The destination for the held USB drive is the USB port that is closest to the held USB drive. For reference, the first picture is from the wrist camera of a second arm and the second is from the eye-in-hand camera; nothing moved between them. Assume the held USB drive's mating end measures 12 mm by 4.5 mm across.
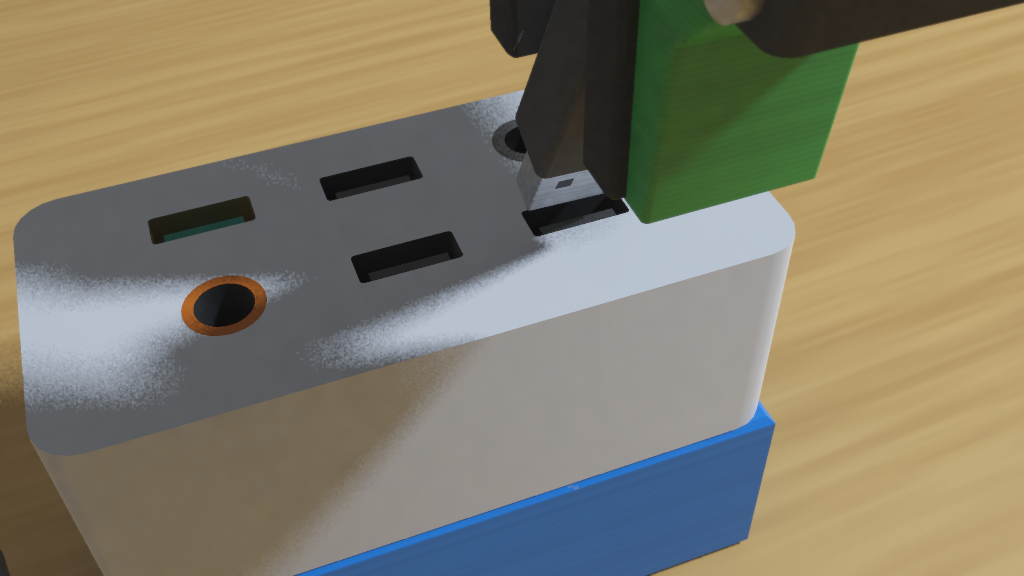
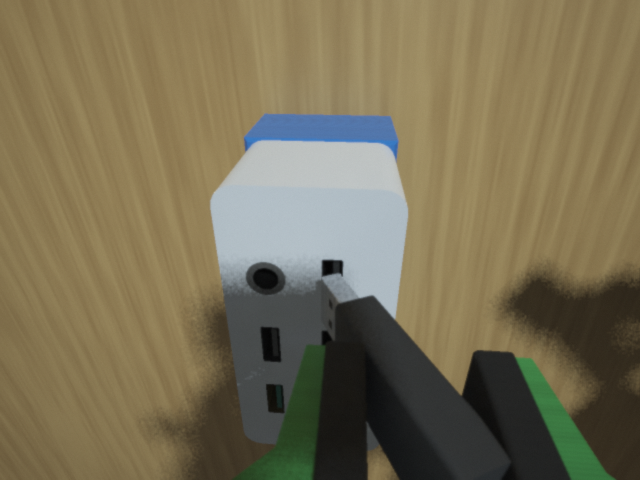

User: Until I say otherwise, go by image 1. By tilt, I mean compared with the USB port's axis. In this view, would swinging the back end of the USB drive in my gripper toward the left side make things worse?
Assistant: No

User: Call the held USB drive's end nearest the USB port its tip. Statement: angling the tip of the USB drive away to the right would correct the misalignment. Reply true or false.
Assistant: true

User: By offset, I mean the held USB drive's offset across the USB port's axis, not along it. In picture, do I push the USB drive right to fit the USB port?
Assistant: Yes

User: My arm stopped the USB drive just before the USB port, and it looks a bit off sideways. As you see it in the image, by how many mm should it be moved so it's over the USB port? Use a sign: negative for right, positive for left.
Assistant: -0.9 mm

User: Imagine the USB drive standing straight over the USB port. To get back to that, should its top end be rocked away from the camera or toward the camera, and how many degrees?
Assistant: Away from the camera, 23 degrees.

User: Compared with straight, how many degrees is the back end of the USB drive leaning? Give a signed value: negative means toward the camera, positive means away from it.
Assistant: -23°

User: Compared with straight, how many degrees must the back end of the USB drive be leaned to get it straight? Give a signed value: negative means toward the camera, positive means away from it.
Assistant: +23°
